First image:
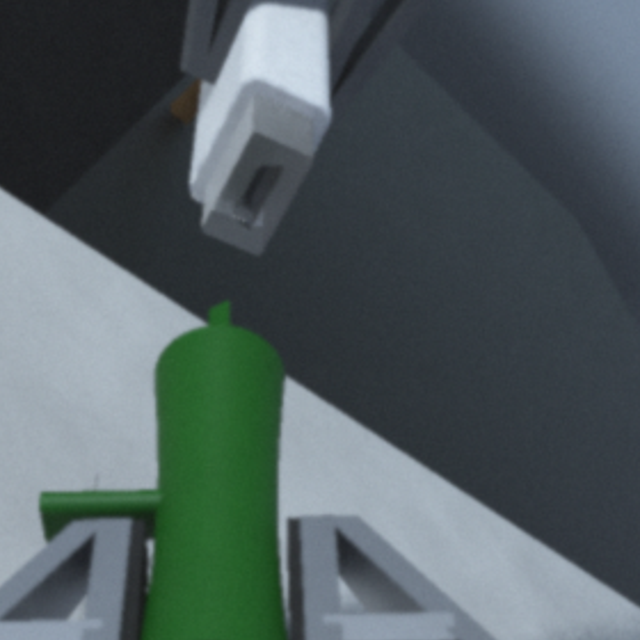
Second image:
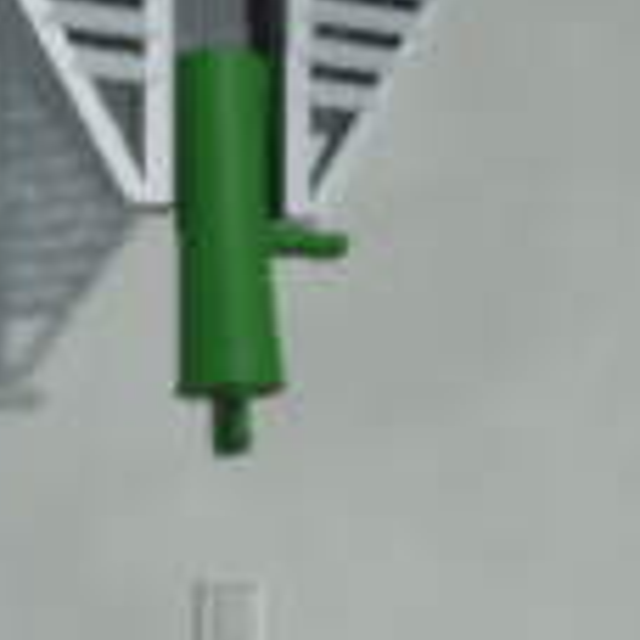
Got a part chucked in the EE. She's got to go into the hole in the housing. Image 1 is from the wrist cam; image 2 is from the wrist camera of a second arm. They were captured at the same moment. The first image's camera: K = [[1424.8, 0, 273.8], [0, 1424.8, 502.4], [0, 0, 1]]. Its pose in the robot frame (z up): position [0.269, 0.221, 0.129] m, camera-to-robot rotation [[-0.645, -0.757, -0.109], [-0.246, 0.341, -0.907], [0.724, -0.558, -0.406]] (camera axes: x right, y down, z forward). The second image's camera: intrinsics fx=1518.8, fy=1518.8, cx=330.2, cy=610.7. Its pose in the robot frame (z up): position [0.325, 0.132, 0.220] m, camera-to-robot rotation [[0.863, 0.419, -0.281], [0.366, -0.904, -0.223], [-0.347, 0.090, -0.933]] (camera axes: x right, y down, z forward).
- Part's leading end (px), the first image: (220, 332)
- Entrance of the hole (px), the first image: (256, 195)
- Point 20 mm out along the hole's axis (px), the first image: (249, 329)
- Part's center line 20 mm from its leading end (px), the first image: (217, 504)
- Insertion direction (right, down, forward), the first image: [0.02, -0.67, 0.74]
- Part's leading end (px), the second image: (234, 454)
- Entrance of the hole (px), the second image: (229, 584)
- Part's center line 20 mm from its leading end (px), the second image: (223, 248)
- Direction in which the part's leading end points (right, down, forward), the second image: [0.05, 1.00, -0.04]
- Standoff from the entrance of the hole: 13 mm
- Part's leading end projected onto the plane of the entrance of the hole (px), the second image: (234, 585)
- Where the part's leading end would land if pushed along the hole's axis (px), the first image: (226, 249)
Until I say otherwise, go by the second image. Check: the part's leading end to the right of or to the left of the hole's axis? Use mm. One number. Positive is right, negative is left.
0
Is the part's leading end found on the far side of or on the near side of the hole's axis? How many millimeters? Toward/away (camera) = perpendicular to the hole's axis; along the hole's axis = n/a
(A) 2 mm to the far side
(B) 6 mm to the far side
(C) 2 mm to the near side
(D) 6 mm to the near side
B
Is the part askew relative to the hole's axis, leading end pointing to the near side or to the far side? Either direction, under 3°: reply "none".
none
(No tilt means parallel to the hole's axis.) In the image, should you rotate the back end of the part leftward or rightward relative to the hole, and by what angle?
Rightward, 3°
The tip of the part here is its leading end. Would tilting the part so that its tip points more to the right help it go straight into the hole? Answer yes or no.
no
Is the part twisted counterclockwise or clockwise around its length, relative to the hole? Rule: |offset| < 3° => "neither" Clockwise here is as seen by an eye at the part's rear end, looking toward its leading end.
Counterclockwise
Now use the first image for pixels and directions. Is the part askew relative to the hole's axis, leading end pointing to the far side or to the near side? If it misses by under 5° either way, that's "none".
none
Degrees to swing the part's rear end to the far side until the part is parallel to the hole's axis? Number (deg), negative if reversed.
-3
